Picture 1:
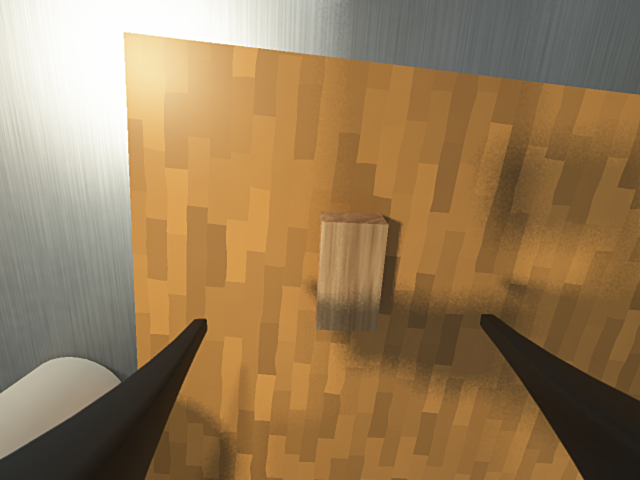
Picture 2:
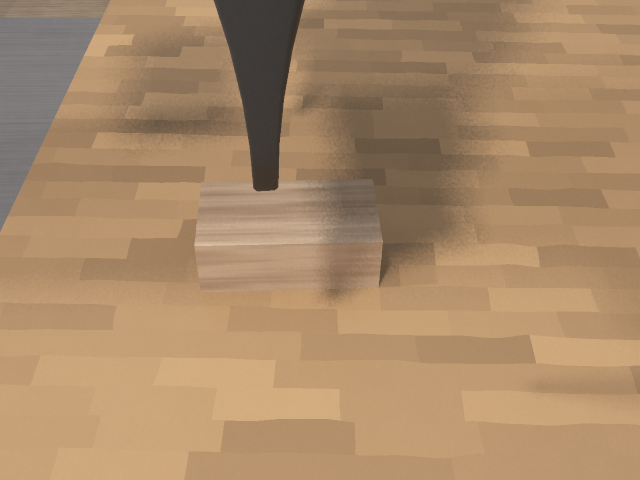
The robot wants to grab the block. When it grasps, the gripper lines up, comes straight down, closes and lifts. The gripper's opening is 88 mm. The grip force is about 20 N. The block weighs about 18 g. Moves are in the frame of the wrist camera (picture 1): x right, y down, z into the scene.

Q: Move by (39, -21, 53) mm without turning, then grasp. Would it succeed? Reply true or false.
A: false
